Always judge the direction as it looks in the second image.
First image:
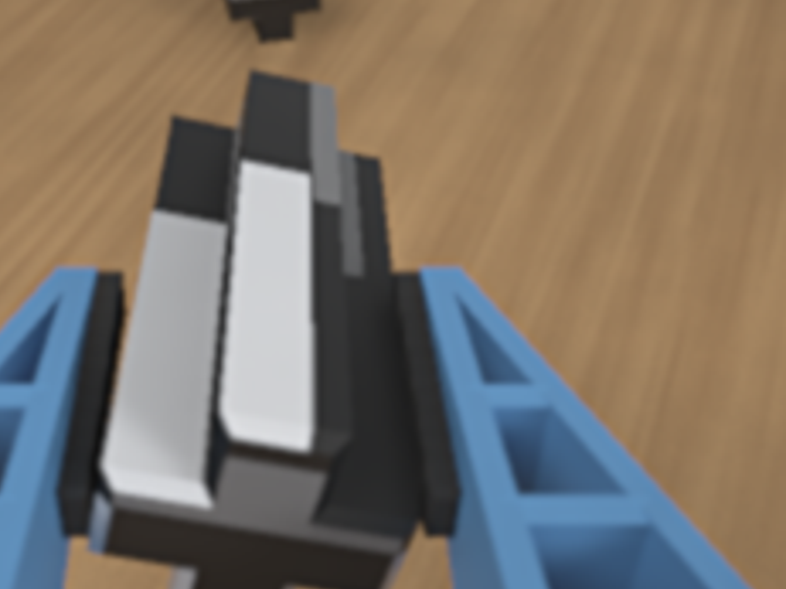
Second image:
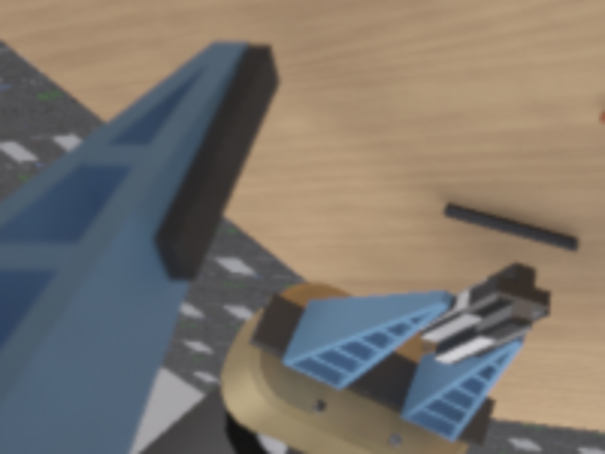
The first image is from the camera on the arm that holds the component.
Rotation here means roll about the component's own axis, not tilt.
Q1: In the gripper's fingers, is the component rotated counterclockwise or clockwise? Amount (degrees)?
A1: counterclockwise, 12°
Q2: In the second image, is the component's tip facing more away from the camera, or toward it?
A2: toward
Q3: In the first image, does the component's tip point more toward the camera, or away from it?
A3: away
